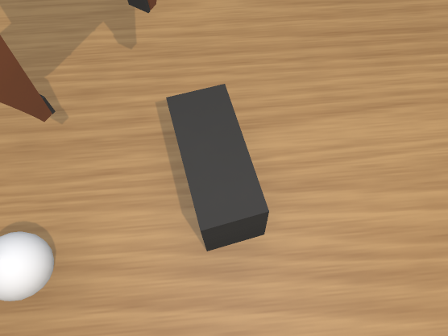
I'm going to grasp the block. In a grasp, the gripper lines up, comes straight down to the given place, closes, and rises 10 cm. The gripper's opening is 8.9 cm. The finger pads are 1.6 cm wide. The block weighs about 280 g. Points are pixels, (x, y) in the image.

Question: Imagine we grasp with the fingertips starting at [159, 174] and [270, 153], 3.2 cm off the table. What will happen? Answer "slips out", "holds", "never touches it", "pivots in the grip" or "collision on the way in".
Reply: holds
